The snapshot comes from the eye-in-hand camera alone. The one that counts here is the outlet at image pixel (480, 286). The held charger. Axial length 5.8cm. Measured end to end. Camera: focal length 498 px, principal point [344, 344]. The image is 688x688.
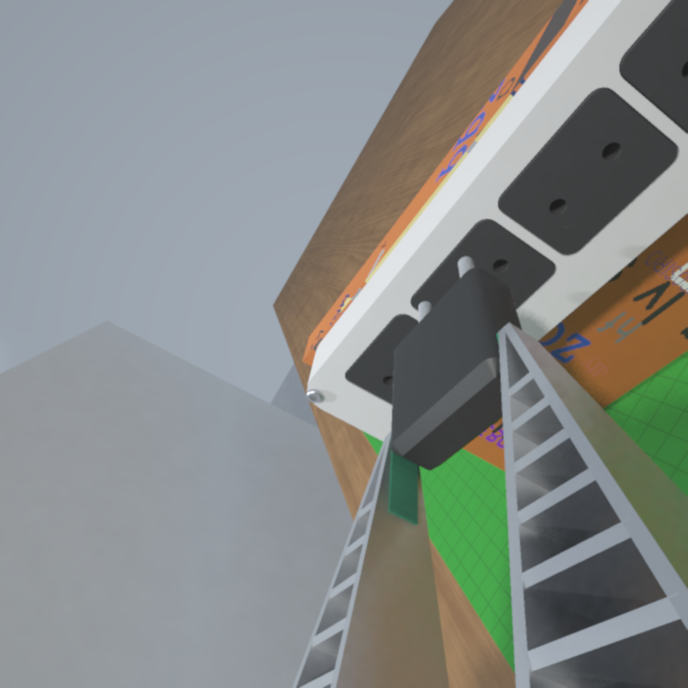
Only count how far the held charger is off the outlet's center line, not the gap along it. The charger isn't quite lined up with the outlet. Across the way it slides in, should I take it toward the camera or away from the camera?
away
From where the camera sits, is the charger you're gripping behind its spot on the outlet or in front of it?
In front
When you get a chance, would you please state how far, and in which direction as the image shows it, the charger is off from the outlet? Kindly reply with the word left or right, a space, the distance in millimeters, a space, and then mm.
left 10.8 mm
